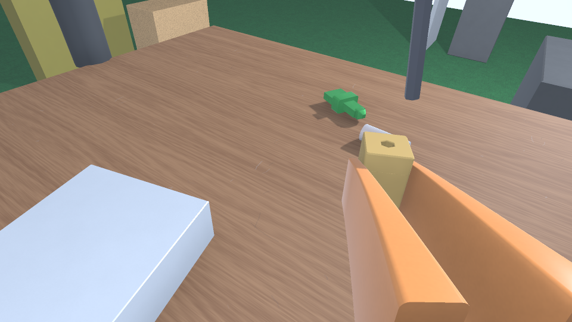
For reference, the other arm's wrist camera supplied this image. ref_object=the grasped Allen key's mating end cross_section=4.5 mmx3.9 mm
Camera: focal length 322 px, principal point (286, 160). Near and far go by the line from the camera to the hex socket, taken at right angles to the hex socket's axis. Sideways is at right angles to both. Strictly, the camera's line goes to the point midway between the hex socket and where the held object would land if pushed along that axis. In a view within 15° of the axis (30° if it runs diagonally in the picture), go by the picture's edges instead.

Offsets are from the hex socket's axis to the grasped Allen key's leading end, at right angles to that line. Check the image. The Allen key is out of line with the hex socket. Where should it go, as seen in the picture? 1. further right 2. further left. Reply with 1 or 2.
2
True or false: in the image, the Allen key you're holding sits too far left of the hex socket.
False
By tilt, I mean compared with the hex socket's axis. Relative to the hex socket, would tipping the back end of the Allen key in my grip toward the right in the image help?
Yes
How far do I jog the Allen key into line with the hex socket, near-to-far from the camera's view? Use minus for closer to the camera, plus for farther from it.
+1.9 mm
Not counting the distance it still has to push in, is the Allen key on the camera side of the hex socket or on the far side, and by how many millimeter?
On the camera side, 1.9 mm.
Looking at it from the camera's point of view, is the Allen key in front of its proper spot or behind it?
front
